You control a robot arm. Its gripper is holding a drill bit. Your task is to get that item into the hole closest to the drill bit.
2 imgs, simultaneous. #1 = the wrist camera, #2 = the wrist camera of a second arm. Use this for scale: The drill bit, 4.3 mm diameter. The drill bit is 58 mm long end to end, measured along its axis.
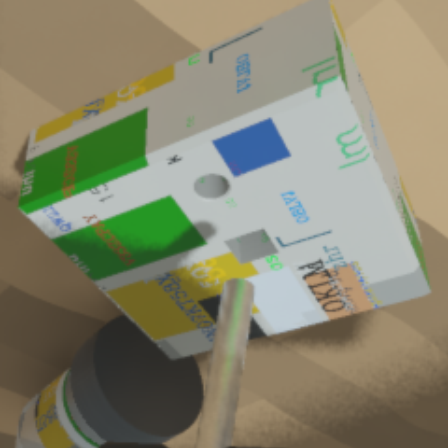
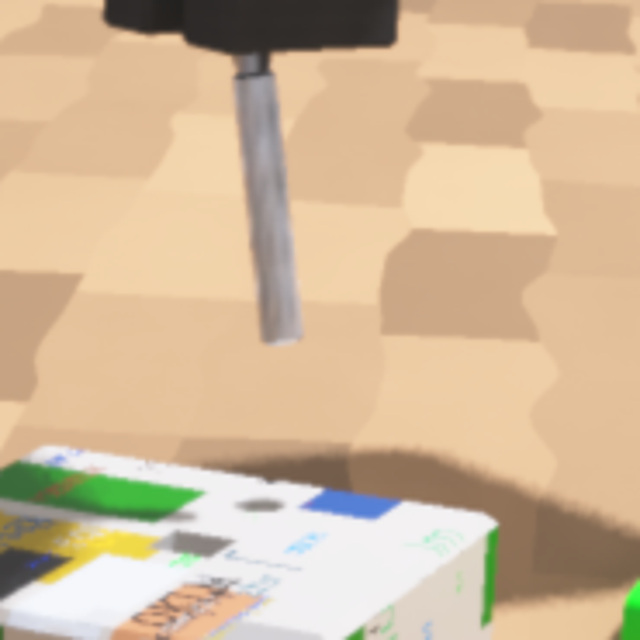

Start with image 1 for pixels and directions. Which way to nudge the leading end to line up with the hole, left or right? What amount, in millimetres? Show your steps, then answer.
Leading end at (239, 285), hole at (211, 188)
Gap along the axis ≈ 17.3 mm
Pushed straight in, it lands at (236, 190)
Its miss has a component of 24.8 px right
Scale that way ≈ 6.87 px/mm
Offset = 24.8 / 6.87 = 3.6 mm
=> Left, 3.6 mm
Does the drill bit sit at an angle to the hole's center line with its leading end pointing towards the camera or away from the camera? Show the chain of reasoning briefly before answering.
If it were straight, the drill bit would be seen about 53° from end-on
It's seen about 56° from end-on
Its tail end leans 56 - 53 = 3° away from the camera, so its leading end points towards the camera
=> Towards
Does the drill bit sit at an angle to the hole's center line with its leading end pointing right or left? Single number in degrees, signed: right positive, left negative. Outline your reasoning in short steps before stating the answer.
Leading end at (239, 285)
20 mm back along its center line: (217, 418)
If it were straight, that would be at (244, 417)
The difference has a component of 26.5 px left
At about 8.27 px/mm, that's 26.5 / 8.27 = 3.2 mm
Its tail end leans asin(3.2 / 20) = 9° that way, so its leading end points right
=> 9
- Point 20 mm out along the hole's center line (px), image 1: (212, 298)
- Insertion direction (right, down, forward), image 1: [0.06, -0.85, 0.52]
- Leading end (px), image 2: (282, 342)
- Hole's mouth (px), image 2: (257, 504)
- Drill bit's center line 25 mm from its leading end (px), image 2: (254, 80)
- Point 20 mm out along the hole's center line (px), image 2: (264, 306)
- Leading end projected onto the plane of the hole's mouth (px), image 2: (276, 513)
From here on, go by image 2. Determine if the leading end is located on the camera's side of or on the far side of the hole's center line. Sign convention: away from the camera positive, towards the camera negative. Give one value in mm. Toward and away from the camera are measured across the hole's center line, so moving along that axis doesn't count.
-3.2
